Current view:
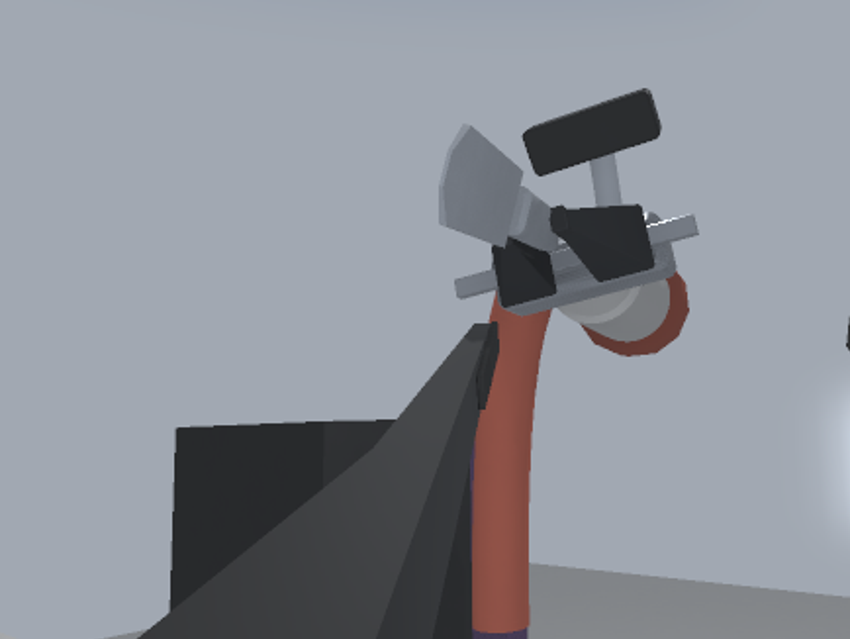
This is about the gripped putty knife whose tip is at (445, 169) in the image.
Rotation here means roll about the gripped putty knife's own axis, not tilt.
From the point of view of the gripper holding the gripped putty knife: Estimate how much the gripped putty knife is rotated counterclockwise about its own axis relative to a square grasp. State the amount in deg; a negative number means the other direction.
28
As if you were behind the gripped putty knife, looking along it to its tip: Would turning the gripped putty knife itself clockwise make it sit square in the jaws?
Yes
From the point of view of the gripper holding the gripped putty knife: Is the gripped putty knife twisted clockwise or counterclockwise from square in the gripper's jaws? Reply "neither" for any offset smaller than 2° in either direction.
Counterclockwise
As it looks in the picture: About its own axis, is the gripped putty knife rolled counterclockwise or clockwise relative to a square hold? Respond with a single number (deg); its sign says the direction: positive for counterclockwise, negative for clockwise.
-28
